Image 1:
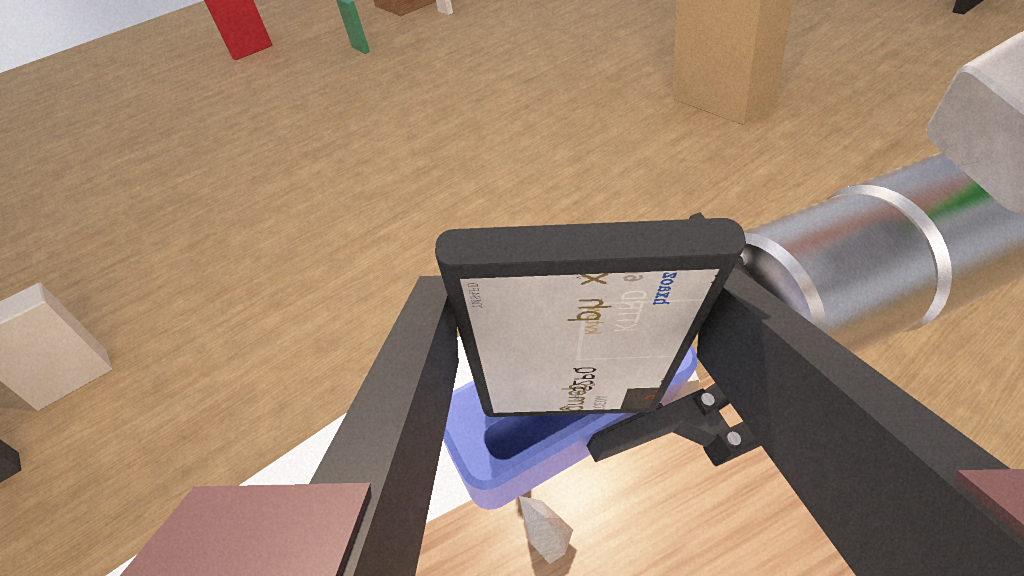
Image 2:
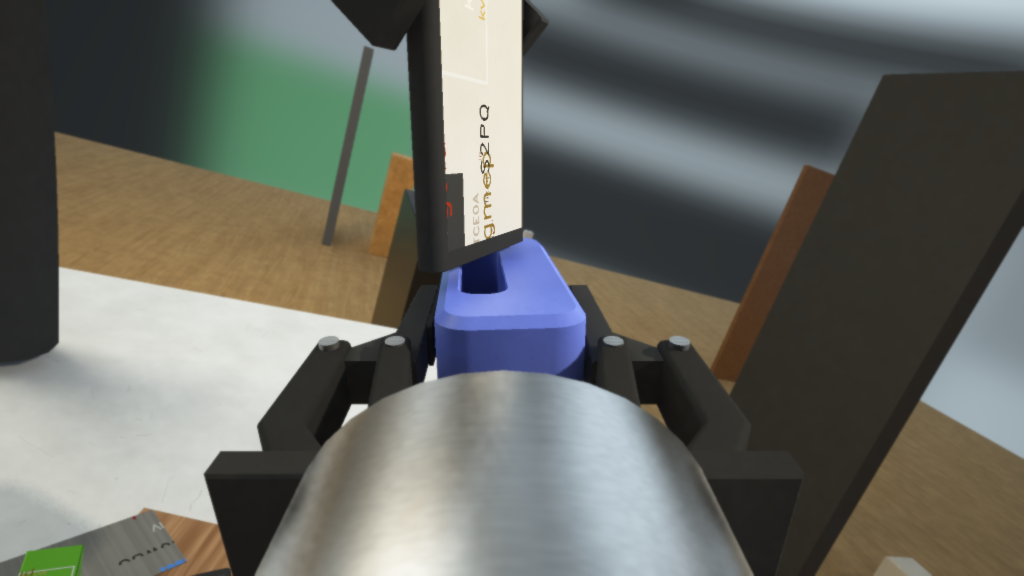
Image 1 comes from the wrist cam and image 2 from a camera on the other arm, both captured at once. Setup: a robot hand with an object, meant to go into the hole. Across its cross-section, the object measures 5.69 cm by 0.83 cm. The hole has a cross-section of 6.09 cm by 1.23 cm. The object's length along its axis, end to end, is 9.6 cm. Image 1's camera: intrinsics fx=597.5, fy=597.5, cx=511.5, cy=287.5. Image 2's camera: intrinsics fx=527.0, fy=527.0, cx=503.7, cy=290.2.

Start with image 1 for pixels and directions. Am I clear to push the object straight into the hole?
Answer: Not yet. Twist the object 28 degrees counterclockwise, as seen from its rear end. Then slide it straight in.

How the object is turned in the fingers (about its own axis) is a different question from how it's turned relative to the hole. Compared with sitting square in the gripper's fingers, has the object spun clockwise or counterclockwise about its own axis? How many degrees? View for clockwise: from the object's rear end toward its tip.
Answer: 0 degrees

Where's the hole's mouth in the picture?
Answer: x=568, y=403

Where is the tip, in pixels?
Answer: x=569, y=402

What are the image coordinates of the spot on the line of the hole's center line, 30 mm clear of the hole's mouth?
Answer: x=576, y=369

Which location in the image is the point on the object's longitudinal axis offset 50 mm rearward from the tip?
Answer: x=576, y=341

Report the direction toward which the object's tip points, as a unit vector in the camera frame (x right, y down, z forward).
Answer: [0.05, 0.48, 0.88]

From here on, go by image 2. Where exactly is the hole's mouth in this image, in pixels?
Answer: x=480, y=264

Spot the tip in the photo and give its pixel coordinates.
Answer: x=477, y=253

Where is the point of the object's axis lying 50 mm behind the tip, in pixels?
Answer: x=474, y=77

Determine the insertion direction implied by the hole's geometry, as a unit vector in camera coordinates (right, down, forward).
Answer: [0.01, 0.96, 0.29]

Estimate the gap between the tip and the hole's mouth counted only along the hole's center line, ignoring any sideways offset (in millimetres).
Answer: 3.2 mm

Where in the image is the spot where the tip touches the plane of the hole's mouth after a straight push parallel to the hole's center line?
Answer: x=478, y=263

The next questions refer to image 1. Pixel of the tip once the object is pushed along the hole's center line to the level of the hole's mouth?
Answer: x=568, y=405

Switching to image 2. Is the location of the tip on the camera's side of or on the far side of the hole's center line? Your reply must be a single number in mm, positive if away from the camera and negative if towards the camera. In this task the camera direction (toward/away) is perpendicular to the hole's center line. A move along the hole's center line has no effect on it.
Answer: 0.4

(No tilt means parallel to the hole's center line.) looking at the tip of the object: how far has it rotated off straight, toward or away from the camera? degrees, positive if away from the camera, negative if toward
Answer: -2°

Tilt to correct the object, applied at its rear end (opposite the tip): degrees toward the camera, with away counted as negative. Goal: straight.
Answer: 2°
